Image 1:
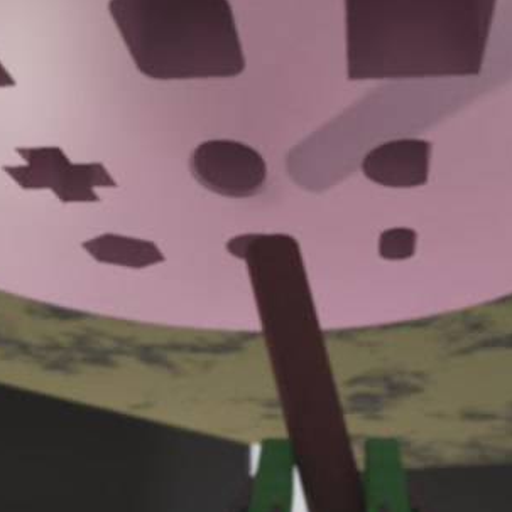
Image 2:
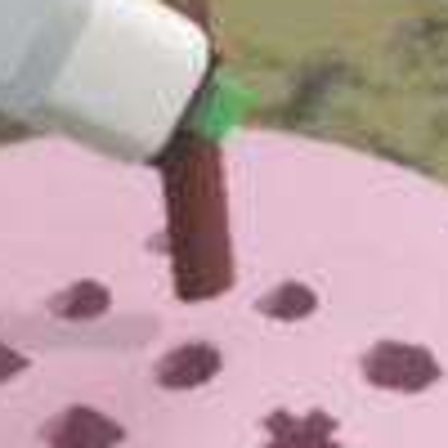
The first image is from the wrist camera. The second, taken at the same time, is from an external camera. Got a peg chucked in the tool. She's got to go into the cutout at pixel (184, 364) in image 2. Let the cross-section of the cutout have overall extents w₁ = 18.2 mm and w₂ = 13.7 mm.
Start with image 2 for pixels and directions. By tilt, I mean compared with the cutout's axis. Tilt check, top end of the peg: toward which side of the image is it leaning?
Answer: Left
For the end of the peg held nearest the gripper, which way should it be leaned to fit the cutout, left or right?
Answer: right
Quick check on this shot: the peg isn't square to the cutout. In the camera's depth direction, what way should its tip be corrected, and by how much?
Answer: Away from the camera, 8.6°
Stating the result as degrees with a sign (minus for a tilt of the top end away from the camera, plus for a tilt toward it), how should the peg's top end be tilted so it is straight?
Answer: +8.6°
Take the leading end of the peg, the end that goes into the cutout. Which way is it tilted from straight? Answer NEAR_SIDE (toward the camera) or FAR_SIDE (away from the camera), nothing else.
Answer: NEAR_SIDE
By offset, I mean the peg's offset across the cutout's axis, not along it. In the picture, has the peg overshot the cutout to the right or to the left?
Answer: It has overshot to the right.
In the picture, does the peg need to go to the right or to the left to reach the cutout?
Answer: It needs to go to the left.
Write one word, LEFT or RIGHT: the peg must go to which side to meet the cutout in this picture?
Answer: LEFT
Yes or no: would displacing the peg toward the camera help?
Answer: Yes
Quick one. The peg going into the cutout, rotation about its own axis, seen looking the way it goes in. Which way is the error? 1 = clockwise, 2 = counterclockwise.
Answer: 1
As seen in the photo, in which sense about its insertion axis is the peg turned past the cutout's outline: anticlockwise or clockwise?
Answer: clockwise
